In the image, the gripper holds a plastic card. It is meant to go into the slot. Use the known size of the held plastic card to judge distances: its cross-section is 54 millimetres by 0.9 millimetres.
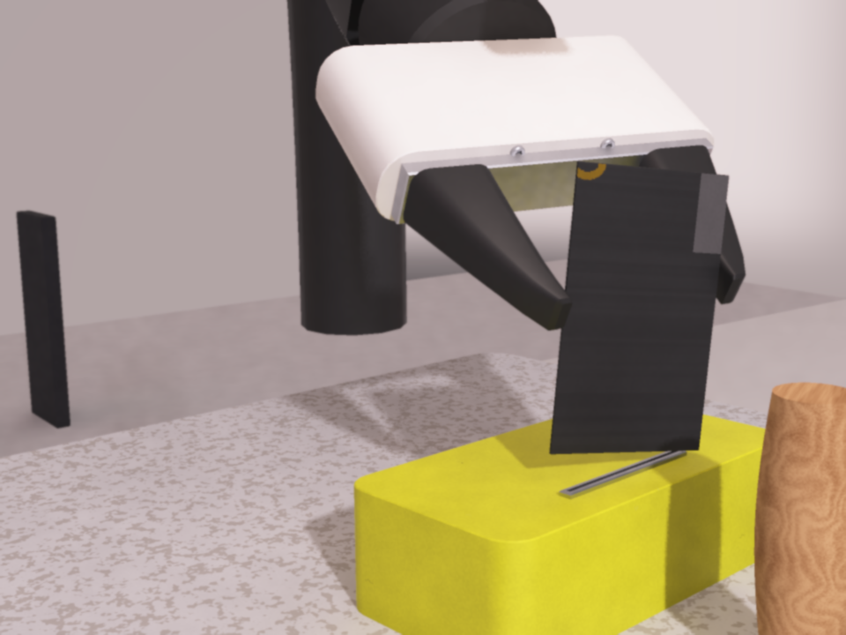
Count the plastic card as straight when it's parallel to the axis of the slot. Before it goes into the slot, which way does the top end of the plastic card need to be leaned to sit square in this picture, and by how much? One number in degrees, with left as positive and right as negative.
4°
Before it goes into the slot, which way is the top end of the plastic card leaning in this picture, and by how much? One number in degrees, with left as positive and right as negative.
-4°
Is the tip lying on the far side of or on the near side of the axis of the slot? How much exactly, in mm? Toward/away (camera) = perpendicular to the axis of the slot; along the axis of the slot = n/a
0.2 mm to the far side
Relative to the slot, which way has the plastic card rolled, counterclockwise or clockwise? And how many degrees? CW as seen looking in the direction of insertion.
19 deg clockwise
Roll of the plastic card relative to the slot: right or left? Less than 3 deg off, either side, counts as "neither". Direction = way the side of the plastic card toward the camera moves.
left
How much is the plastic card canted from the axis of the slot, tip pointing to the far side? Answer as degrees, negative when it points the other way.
-6
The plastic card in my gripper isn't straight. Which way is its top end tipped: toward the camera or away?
Away from the camera.
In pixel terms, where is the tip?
(626, 452)
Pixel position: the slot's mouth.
(625, 469)
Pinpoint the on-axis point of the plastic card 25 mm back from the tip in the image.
(634, 371)
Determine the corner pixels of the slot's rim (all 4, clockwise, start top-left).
(567, 489), (674, 450), (678, 451), (571, 491)
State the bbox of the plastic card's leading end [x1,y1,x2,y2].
[553, 450, 695, 454]
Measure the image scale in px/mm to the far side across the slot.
1.1
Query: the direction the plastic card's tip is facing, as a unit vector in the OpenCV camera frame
[-0.08, 0.99, 0.12]
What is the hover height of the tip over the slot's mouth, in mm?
5.4
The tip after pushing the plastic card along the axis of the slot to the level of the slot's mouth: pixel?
(625, 469)
